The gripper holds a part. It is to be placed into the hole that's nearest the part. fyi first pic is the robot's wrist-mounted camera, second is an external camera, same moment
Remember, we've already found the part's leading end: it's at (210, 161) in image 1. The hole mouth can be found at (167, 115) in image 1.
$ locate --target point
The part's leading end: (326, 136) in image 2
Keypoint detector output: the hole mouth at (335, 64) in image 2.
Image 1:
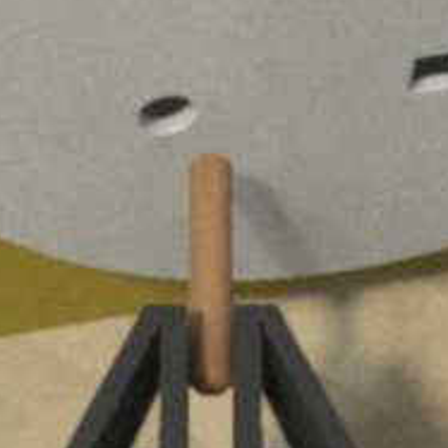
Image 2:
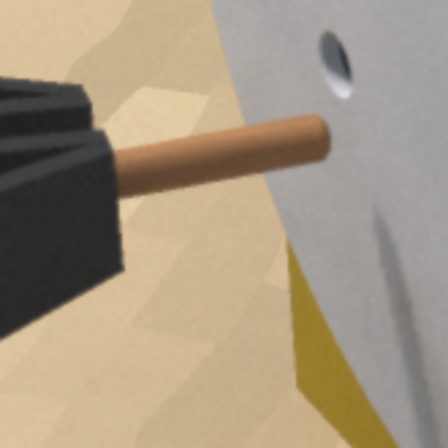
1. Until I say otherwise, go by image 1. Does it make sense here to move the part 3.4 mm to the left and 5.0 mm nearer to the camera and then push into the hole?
Not yet. Tilt the part's rear end 11 degrees to the right and 2 degrees further from the camera, pivoting on its leading end. Then make that move, and guide it straight in.
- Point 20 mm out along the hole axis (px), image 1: (203, 283)
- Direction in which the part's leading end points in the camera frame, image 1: [0.00, -0.90, 0.43]
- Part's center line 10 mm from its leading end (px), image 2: (219, 156)
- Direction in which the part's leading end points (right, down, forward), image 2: [0.96, -0.18, 0.23]
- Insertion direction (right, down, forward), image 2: [0.88, -0.28, 0.38]
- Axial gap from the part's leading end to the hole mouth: 3.2 mm
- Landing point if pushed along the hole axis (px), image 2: (358, 126)
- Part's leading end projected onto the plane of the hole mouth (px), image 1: (205, 136)
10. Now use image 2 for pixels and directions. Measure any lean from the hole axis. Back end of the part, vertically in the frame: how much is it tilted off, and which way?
7°, up
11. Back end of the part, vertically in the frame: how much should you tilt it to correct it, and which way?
7°, down
